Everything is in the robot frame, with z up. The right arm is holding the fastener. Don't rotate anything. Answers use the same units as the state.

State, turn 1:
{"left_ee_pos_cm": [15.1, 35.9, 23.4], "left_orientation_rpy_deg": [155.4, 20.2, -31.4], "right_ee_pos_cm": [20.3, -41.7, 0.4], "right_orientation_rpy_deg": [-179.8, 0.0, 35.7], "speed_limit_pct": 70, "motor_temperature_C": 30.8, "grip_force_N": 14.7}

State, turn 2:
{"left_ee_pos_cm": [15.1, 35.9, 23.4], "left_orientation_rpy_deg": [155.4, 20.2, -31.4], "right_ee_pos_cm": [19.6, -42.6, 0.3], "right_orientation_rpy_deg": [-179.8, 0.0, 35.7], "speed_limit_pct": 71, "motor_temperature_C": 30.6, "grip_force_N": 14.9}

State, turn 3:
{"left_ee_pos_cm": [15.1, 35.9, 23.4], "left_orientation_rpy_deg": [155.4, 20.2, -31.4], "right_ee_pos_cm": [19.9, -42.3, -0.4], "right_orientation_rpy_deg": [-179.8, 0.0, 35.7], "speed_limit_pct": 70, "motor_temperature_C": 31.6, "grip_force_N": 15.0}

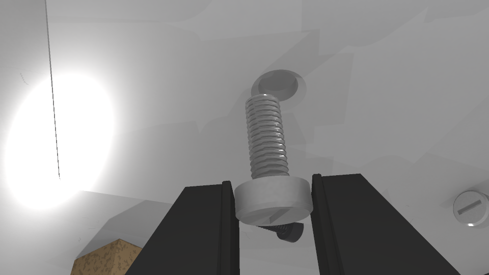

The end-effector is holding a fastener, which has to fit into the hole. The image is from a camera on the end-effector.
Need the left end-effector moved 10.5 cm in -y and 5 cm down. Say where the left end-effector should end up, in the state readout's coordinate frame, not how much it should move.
[15.1, 25.4, 18.4]
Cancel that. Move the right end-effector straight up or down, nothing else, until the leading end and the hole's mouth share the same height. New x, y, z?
[19.9, -42.3, -0.7]
